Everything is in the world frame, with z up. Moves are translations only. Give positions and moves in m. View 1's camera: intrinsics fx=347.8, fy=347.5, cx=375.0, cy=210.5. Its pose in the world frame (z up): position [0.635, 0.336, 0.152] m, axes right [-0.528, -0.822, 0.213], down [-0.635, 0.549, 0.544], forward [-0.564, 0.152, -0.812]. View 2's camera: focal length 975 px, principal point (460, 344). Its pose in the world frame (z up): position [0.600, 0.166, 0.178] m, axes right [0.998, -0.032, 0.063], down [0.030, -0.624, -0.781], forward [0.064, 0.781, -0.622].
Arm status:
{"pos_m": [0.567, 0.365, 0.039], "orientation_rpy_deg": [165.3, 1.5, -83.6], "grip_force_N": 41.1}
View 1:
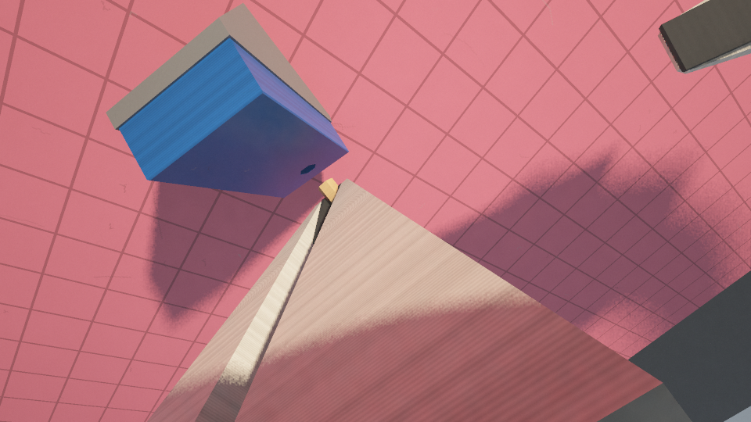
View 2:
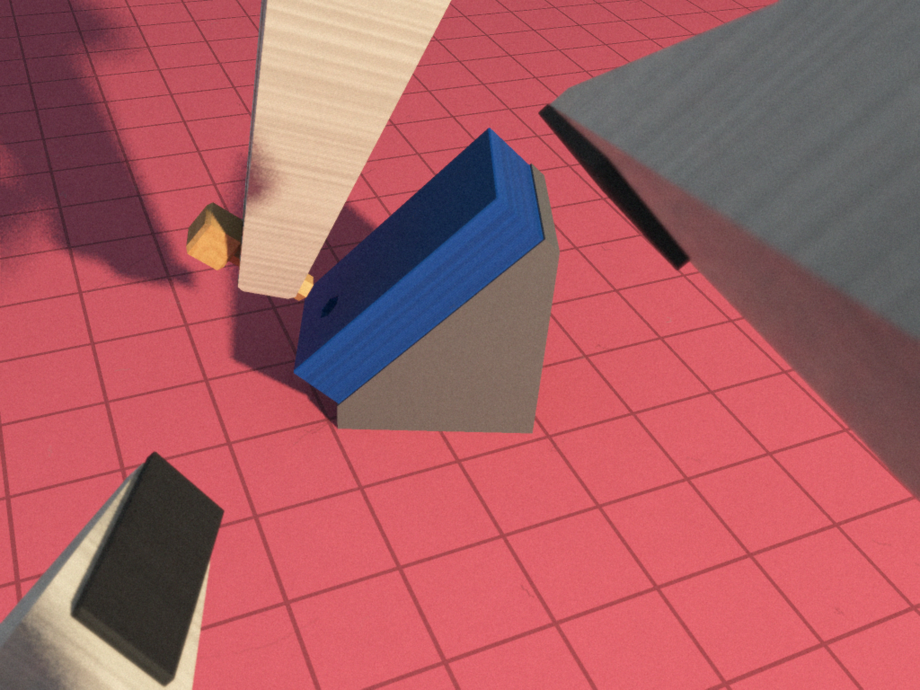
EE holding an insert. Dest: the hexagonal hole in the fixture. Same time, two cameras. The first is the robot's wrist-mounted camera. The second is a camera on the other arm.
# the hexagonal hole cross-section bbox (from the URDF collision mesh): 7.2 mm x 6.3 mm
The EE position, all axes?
[0.567, 0.365, 0.039]
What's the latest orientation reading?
[165.3, 1.5, -83.6]
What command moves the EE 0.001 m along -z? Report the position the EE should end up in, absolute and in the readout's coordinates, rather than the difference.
[0.567, 0.365, 0.038]
